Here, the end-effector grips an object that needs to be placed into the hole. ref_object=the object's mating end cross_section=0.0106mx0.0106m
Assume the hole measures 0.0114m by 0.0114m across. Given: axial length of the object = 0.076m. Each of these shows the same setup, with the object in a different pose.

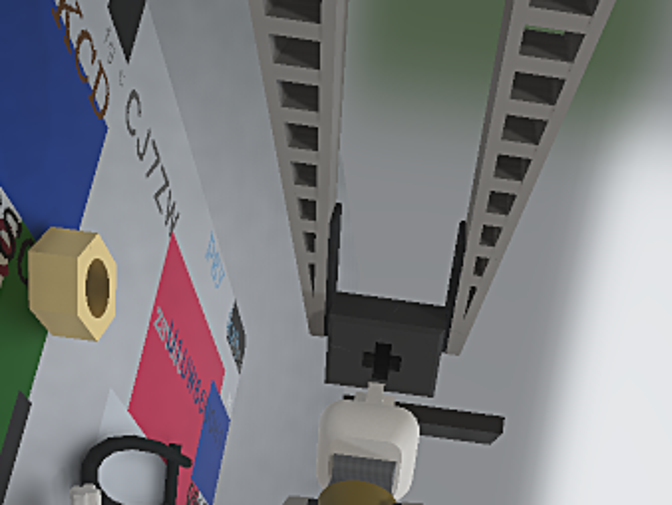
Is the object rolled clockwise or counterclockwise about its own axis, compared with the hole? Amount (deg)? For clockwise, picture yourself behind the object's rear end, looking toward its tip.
0.0°
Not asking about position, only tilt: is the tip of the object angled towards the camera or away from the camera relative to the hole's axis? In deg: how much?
0.0°
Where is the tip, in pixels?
(374, 400)
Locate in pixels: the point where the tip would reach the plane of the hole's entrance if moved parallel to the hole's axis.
(380, 362)

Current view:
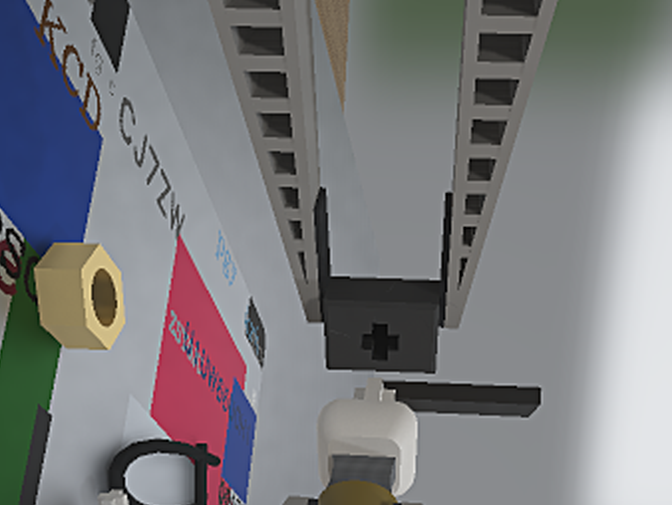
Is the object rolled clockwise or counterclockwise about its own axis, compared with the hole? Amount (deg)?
Clockwise, 0.6°
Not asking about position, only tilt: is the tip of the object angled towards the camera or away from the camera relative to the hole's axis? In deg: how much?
0.0°
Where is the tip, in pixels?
(375, 395)
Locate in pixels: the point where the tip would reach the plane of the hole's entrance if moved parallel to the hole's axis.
(382, 349)

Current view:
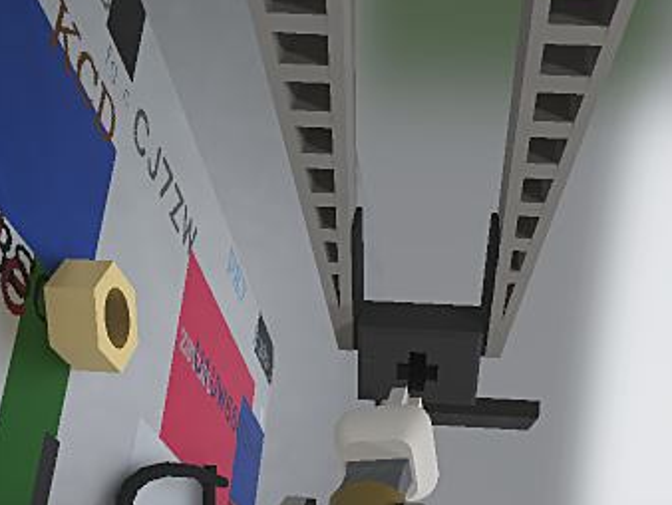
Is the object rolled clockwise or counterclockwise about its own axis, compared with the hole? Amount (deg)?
Counterclockwise, 10.9°
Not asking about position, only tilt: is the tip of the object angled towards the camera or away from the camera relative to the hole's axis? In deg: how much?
Away, 1.5°
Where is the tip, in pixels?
(402, 405)
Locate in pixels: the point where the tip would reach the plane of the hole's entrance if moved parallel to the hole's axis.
(404, 388)
